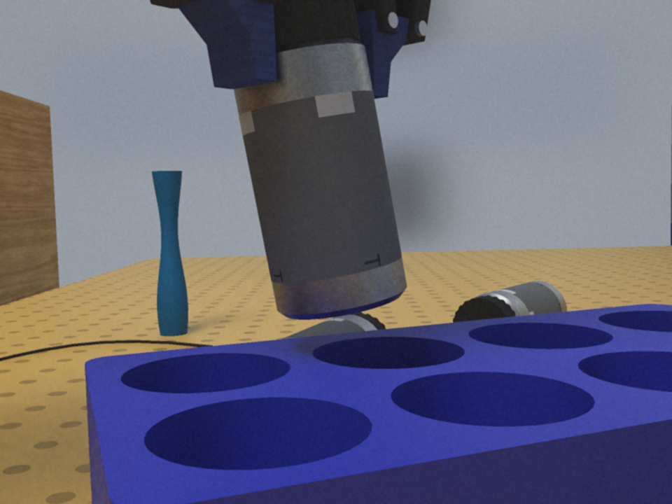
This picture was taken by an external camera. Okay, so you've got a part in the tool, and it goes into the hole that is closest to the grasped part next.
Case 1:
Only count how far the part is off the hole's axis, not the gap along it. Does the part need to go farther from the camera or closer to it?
Closer to the camera, by 5.3 mm.
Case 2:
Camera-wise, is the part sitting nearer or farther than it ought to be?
farther
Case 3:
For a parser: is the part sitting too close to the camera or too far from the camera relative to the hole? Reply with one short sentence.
It is too far from the camera.
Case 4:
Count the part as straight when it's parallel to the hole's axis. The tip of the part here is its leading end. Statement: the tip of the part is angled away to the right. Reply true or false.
true
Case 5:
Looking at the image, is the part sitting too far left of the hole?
Yes
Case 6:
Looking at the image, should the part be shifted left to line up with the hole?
No
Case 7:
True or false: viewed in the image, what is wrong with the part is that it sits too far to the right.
False
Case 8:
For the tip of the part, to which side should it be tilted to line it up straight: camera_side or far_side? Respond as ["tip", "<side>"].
["tip", "camera_side"]
